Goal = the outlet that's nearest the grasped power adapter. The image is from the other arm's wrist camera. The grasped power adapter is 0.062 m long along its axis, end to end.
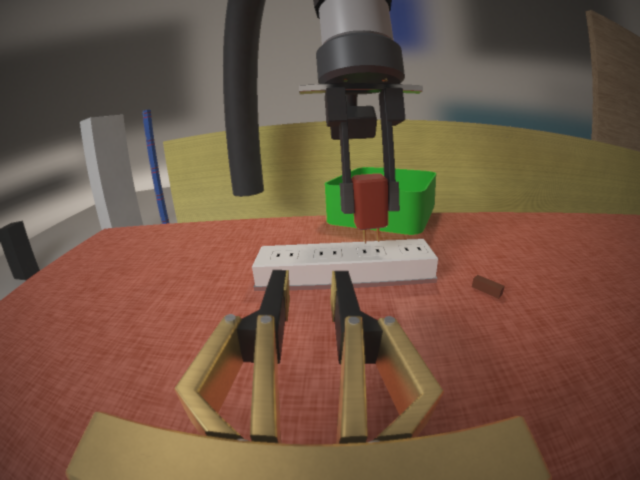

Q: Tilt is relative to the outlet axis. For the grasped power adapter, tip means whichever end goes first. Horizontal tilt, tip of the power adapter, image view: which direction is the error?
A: Right
